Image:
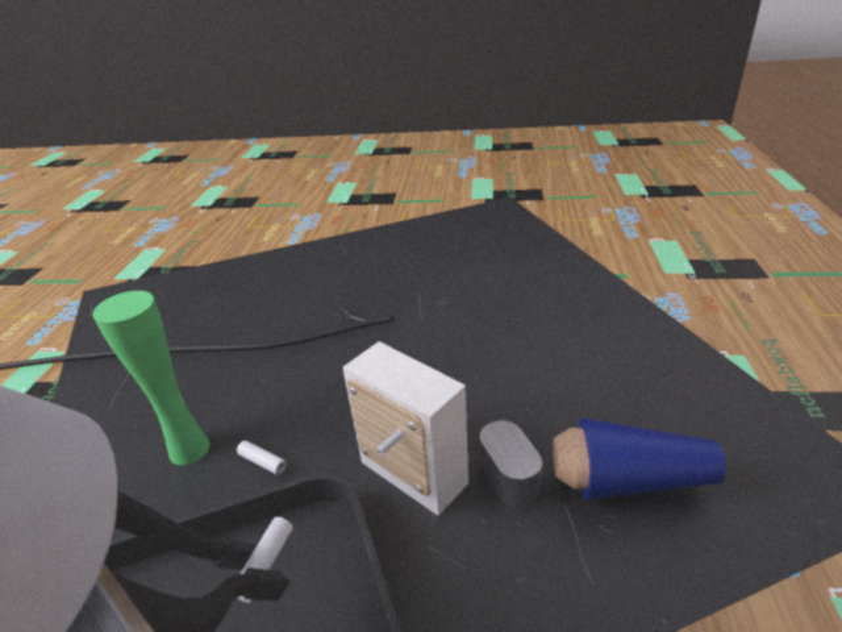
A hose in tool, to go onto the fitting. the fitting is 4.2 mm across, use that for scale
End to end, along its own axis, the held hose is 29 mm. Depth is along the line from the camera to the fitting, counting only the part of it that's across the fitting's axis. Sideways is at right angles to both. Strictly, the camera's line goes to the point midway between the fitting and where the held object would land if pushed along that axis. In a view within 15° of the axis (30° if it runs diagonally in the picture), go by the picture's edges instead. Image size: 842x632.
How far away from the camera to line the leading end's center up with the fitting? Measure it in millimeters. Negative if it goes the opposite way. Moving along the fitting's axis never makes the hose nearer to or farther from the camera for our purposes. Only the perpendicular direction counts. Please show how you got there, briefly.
Leading end at [283, 523], fitting at [379, 452]
Gap along the axis ≈ 48.7 mm
Pushed straight on, it lands at [371, 447]
Its miss has a component of 2.9 px away from the camera
Scale that way ≈ 0.95 px/mm
Offset = 2.9 / 0.95 = 3.1 mm
=> -3.1
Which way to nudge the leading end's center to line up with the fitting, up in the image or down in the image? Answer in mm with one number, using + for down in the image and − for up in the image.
3.8
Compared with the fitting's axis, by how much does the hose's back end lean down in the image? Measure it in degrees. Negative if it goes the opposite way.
18
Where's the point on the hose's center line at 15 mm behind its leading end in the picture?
[262, 558]
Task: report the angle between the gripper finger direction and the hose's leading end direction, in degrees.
62 degrees
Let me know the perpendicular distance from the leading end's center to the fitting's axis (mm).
4.8 mm
